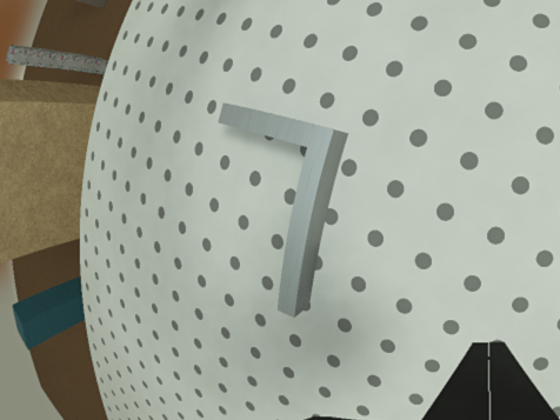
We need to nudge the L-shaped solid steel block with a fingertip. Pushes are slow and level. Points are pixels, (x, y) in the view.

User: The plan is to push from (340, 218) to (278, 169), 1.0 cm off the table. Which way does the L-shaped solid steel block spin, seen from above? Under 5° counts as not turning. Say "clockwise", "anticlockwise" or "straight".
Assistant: straight
